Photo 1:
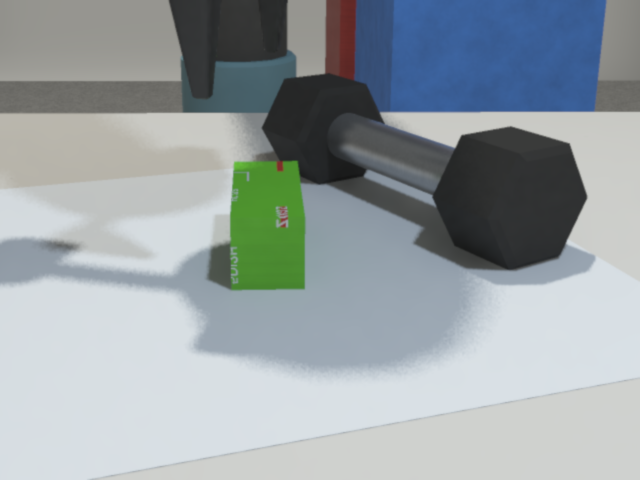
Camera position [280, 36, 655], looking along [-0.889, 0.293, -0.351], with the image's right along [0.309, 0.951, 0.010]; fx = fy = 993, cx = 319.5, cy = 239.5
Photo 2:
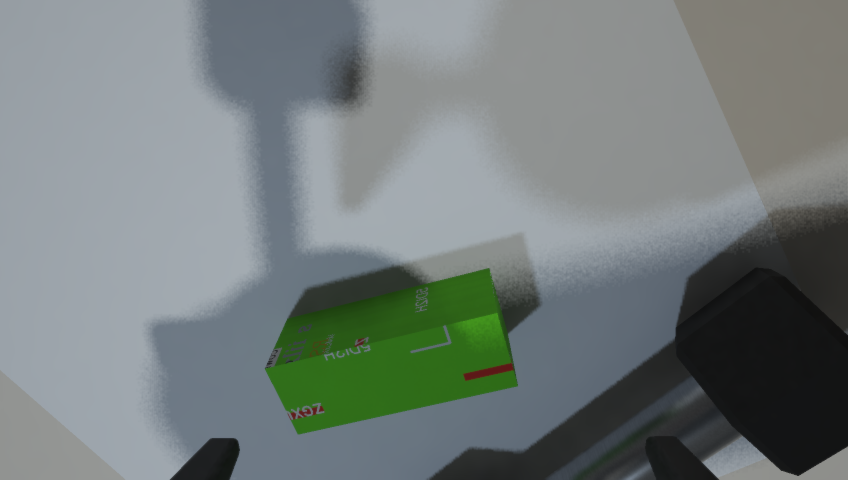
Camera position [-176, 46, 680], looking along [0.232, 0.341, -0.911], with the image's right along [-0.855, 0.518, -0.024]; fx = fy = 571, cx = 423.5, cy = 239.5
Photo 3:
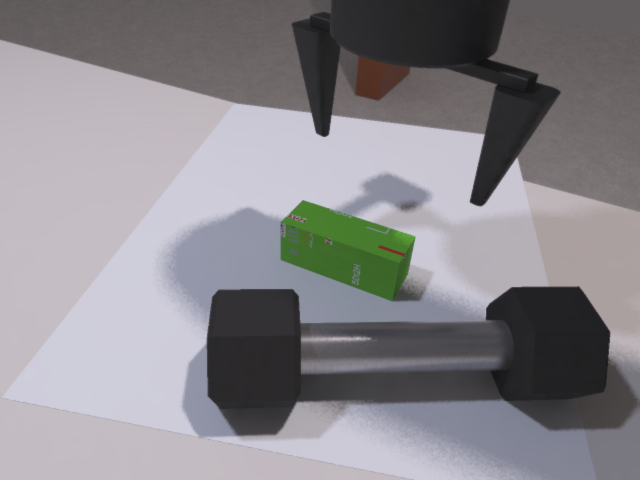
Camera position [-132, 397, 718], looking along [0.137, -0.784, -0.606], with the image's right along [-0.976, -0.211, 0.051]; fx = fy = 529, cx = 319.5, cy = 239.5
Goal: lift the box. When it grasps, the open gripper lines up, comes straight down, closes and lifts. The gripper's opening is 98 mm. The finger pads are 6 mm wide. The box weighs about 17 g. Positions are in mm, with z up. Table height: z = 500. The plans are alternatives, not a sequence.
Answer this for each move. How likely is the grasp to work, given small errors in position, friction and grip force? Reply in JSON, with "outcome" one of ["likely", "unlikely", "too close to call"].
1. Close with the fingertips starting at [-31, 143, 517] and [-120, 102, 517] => {"outcome": "unlikely"}
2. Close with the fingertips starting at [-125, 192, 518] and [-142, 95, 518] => {"outcome": "too close to call"}
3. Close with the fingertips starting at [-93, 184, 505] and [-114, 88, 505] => {"outcome": "likely"}
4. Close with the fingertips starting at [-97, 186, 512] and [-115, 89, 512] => {"outcome": "likely"}
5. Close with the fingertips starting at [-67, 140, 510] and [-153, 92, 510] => {"outcome": "unlikely"}
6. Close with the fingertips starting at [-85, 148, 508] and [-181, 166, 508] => {"outcome": "unlikely"}
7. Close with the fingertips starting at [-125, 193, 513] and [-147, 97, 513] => {"outcome": "likely"}
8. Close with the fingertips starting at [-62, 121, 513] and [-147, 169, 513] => {"outcome": "likely"}
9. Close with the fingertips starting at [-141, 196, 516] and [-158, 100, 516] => {"outcome": "unlikely"}
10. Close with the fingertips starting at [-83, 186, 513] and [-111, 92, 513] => {"outcome": "likely"}
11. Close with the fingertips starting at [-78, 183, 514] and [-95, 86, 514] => {"outcome": "likely"}
